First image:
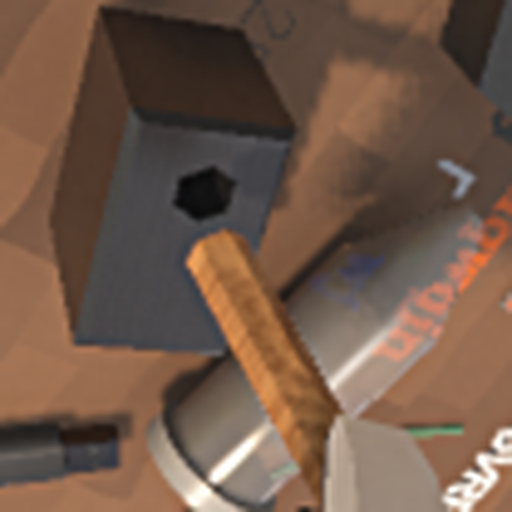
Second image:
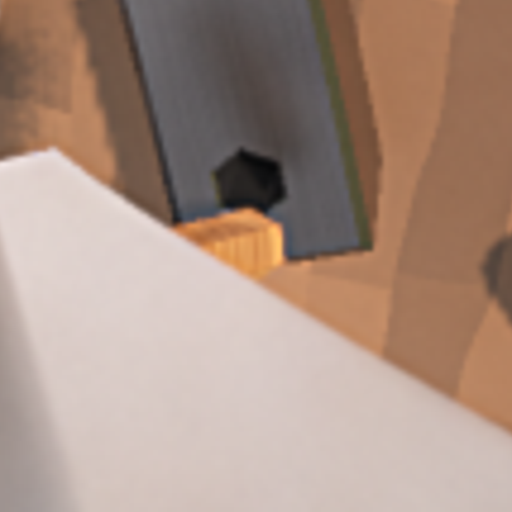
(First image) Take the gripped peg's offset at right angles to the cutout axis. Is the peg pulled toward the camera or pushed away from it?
pulled

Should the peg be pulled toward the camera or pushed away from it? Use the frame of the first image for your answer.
pushed

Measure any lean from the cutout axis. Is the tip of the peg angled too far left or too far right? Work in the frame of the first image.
Too far left

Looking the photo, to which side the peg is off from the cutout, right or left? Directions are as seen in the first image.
Left

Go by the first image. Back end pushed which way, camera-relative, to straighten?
Toward the camera.

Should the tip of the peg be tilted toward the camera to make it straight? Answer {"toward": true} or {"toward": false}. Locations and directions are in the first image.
{"toward": false}

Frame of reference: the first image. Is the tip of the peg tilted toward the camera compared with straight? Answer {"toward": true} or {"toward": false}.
{"toward": true}
